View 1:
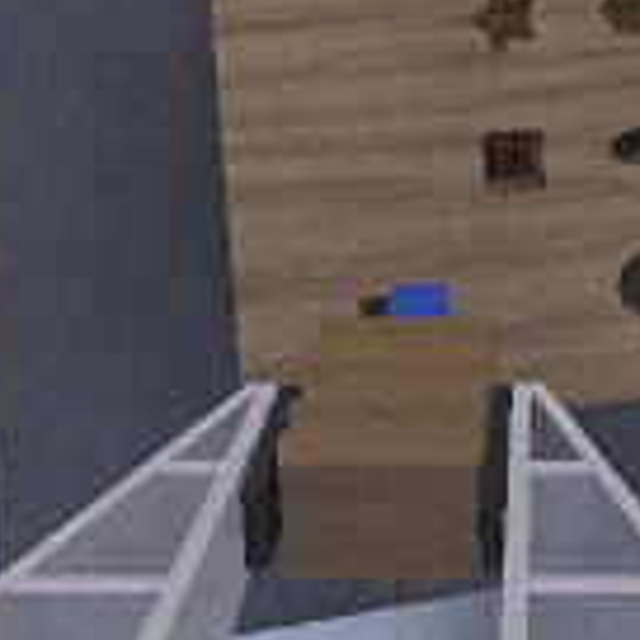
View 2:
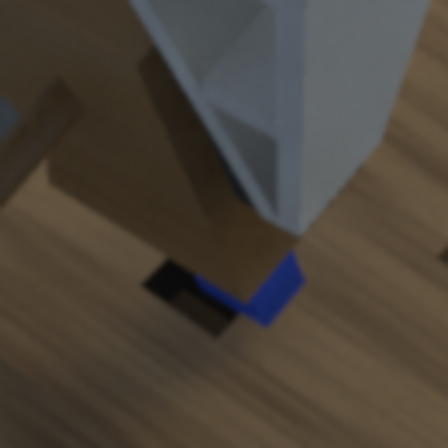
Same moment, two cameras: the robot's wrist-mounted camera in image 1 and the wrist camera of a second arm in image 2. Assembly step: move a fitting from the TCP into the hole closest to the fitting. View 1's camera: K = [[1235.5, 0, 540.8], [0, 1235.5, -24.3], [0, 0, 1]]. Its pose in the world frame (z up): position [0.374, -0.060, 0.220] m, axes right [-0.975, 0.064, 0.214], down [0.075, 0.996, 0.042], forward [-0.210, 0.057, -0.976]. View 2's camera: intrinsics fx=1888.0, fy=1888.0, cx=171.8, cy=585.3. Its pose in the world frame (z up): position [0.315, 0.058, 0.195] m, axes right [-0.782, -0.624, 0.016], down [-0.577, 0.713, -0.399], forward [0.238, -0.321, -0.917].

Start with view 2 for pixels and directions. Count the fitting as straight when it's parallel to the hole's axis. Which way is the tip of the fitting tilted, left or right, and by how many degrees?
Right, 17 degrees
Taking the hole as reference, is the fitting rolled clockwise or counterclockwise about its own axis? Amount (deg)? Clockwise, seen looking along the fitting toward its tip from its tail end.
clockwise, 3°
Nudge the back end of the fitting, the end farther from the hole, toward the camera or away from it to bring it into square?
Away from it
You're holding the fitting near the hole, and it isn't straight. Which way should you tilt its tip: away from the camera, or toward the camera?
toward
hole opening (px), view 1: (391, 318)
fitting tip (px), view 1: (421, 301)
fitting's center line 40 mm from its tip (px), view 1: (381, 510)
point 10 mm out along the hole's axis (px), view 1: (399, 344)
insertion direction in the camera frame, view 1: [-0.21, -0.04, 0.98]
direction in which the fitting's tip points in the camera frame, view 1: [0.00, -0.24, 0.97]
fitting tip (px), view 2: (254, 287)
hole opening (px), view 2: (201, 287)
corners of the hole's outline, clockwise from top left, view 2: (185, 237), (262, 290), (217, 339), (139, 285)
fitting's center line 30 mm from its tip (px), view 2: (147, 50)
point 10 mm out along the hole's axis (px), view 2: (204, 216)
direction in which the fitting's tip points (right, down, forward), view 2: [0.27, 0.38, 0.88]
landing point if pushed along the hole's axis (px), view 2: (253, 296)
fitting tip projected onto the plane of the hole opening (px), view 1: (420, 298)
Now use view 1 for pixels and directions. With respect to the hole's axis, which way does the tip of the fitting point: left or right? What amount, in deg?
right, 15°
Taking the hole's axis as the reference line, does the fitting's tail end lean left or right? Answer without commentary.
left
